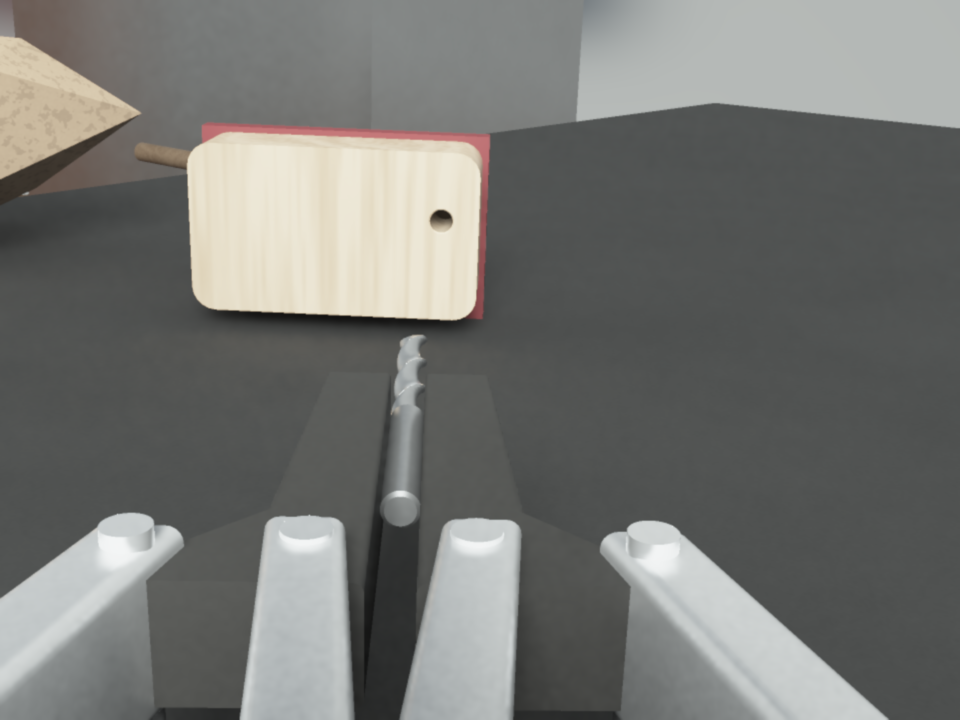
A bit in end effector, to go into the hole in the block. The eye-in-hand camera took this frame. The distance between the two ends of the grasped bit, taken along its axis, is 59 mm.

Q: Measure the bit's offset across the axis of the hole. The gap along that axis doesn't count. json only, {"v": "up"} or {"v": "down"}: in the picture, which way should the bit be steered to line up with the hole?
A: {"v": "up"}
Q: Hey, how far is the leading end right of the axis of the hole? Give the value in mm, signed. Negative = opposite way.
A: +0.7
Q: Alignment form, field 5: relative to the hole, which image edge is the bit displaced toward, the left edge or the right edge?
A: Right edge
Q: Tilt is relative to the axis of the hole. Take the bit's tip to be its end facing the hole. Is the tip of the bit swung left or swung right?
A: It's swung left.
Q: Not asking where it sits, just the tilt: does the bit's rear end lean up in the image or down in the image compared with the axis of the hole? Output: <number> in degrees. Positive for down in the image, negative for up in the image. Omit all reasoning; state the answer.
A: +0.1
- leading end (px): (413, 341)
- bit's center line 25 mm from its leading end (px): (409, 398)
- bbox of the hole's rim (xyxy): [429, 210, 452, 232]
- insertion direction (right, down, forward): [0.03, -0.31, 0.95]
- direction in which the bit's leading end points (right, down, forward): [-0.03, -0.32, 0.95]
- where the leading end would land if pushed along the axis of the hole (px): (444, 235)
